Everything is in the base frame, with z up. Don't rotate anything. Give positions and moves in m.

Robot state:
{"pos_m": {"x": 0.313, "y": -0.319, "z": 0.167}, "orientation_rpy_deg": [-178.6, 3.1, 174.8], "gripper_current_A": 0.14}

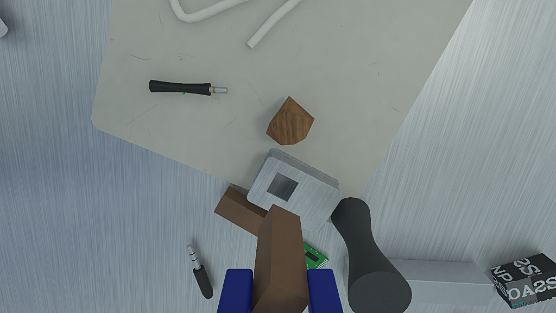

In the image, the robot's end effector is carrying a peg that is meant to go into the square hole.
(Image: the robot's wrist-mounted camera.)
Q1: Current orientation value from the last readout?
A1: [-178.6, 3.1, 174.8]

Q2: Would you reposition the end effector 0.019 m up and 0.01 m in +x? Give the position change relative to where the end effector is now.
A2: {"x": 0.010, "y": 0.000, "z": 0.019}
